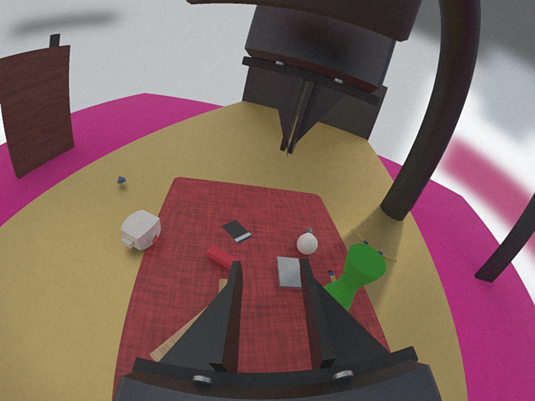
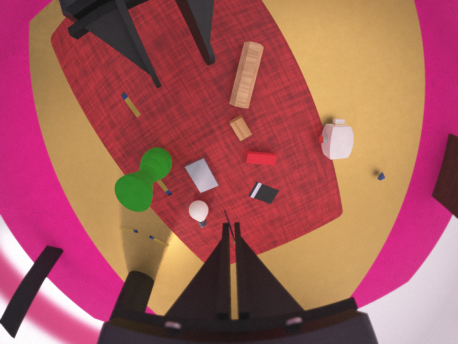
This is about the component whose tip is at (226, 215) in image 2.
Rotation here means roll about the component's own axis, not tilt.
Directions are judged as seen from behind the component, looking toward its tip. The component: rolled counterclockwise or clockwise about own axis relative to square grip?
clockwise

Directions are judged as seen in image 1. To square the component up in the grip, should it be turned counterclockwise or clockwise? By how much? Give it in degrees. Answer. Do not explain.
clockwise, 15 deg

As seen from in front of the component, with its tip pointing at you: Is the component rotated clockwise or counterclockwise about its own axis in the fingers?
counterclockwise

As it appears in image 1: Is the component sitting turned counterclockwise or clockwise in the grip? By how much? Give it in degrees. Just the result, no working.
counterclockwise, 15 deg
